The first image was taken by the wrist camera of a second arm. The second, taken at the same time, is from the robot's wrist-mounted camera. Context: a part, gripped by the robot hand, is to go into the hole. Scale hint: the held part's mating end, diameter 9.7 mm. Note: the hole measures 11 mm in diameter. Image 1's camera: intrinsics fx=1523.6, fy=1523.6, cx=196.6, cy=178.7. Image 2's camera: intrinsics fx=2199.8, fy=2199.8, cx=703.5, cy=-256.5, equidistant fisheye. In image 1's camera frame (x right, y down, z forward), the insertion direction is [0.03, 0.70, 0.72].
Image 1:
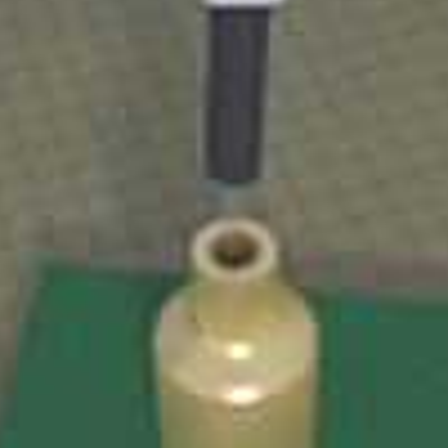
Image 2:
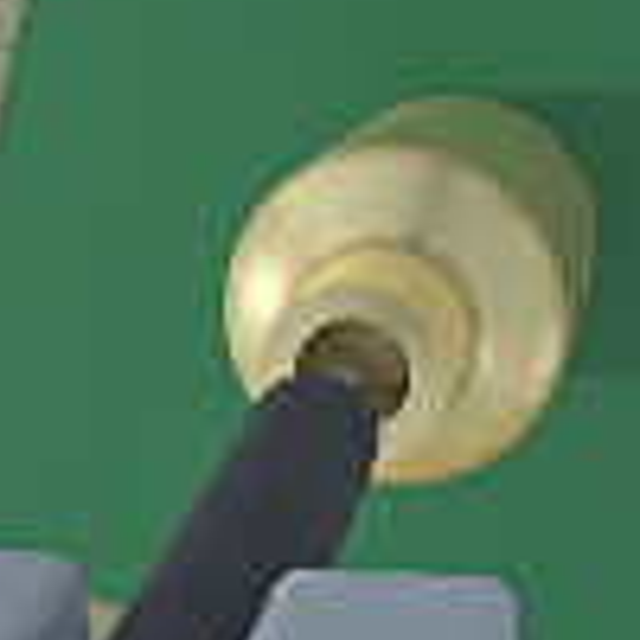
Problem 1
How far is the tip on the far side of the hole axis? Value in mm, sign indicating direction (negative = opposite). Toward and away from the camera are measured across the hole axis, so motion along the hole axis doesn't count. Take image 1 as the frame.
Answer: -0.1
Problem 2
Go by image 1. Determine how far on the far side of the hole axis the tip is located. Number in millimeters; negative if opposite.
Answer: -0.1
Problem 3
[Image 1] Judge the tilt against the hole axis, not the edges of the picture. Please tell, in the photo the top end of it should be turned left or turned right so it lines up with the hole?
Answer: left
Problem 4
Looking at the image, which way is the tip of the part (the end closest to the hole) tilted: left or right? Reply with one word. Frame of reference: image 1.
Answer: left
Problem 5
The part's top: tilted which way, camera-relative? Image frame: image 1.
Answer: Away from the camera.
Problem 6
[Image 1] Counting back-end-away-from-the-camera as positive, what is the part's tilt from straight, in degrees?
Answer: 2 degrees
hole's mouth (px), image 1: (234, 250)
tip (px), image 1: (230, 236)
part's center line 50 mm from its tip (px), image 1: (238, 47)
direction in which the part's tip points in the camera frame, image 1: [-0.01, 0.72, 0.69]
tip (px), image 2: (344, 376)
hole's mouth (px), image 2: (352, 375)
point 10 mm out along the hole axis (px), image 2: (334, 399)
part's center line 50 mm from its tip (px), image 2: (252, 557)
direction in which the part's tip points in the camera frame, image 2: [-0.03, 0.03, 1.00]
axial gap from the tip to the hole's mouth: 4.5 mm
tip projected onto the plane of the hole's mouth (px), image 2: (352, 366)
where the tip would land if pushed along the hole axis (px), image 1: (230, 250)
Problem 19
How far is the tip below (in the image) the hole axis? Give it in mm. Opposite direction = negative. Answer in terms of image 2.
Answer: -0.9
